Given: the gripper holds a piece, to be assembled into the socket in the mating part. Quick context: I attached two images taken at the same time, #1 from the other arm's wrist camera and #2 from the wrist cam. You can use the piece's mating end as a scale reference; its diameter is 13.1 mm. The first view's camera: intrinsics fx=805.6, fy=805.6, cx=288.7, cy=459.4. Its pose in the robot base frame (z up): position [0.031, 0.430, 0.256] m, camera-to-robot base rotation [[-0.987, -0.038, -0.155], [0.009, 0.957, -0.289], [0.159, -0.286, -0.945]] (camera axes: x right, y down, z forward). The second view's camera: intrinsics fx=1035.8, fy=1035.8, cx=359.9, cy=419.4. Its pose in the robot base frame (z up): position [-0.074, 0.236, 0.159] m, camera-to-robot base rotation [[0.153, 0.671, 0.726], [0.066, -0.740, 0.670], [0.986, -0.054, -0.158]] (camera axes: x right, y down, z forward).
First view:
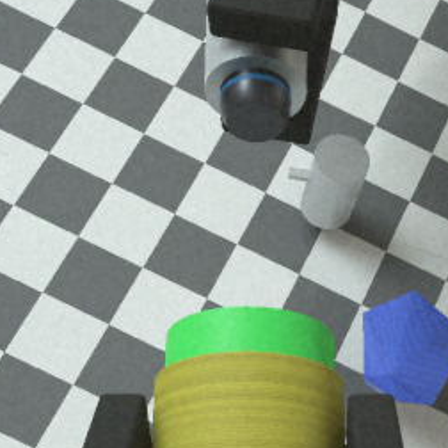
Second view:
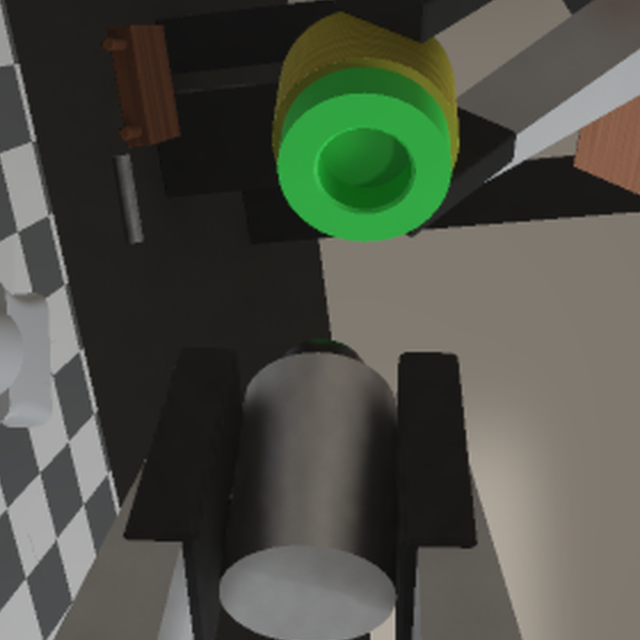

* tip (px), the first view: (255,124)
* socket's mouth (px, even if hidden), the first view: (250,342)
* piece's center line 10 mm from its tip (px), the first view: (255,77)
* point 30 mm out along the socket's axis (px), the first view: (252,180)
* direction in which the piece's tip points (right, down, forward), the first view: [0.00, 0.97, -0.25]
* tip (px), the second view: (322,369)
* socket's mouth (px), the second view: (364,172)
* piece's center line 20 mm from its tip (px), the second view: (314,491)
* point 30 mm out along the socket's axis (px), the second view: (360,296)
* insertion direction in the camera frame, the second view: [0.02, -0.74, 0.68]
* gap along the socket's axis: 44.5 mm
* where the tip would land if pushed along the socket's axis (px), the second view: (336,170)
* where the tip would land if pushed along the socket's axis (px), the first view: (252,352)
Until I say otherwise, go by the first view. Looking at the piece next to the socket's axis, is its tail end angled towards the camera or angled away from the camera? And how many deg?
0°
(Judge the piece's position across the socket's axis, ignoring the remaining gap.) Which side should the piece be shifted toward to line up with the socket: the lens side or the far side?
the lens side
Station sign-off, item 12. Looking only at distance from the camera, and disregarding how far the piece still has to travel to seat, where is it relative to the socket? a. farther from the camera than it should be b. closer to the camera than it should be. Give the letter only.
a
